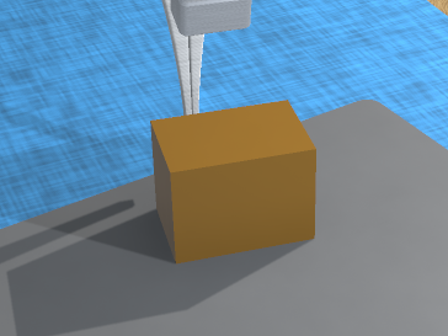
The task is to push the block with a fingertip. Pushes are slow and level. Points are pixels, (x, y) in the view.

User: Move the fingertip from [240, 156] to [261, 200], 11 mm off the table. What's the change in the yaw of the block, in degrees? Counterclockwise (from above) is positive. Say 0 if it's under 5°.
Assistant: -21
